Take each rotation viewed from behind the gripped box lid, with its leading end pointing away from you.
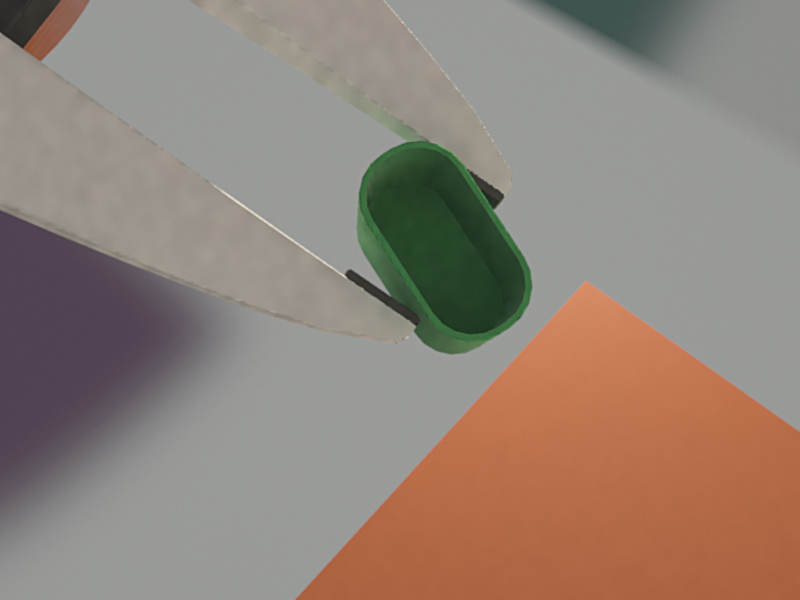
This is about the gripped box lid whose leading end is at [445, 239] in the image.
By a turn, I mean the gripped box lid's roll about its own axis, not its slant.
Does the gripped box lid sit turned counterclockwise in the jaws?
yes
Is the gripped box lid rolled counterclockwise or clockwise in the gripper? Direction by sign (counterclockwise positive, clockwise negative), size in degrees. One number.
23
